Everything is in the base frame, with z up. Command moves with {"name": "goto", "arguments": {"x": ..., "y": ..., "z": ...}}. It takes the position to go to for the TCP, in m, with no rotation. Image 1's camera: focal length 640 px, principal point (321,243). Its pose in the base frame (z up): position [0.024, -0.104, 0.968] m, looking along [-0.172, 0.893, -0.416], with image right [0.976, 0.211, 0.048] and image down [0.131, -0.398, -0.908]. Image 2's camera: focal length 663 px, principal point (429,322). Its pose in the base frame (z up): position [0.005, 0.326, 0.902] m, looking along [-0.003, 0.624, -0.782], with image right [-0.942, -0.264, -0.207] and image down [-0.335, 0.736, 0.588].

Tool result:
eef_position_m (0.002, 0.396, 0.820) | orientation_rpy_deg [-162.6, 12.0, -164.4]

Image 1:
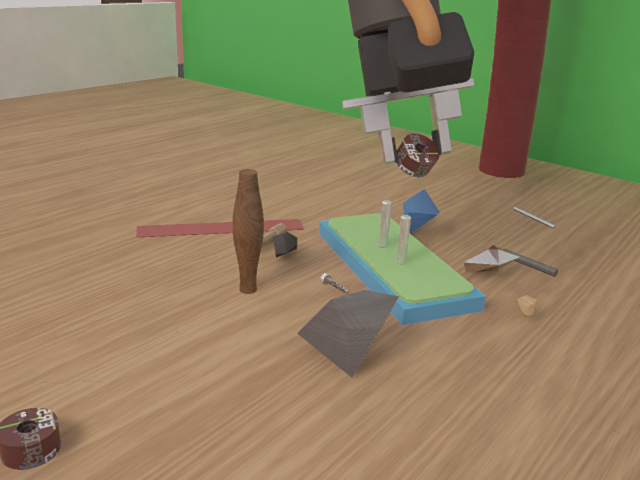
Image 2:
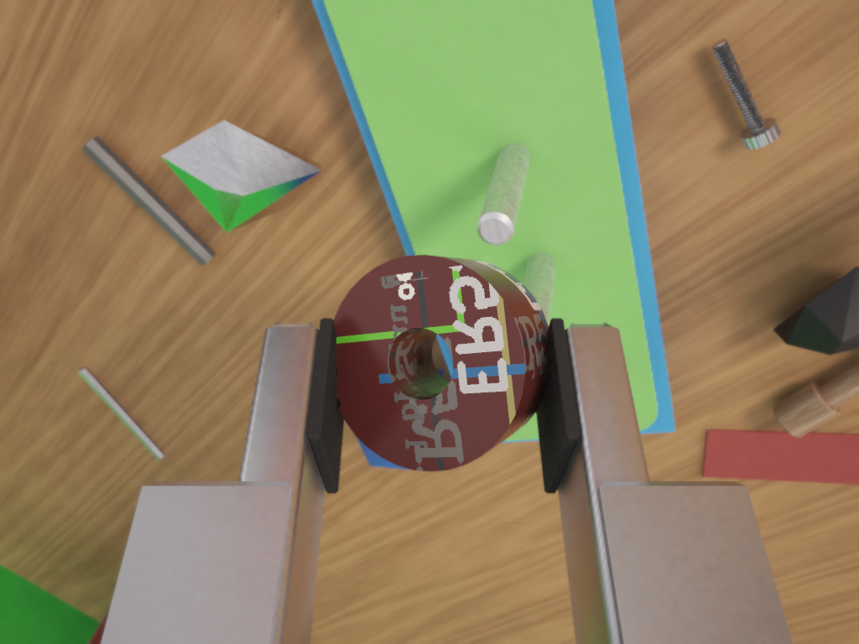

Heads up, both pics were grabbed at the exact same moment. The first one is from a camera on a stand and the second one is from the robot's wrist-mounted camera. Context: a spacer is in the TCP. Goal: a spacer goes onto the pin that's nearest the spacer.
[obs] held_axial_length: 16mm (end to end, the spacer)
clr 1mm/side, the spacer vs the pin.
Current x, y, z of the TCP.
(0.002, 0.396, 0.820)
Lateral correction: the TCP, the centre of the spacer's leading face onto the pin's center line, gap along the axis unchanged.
{"name": "goto", "arguments": {"x": 0.002, "y": 0.399, "z": 0.820}}
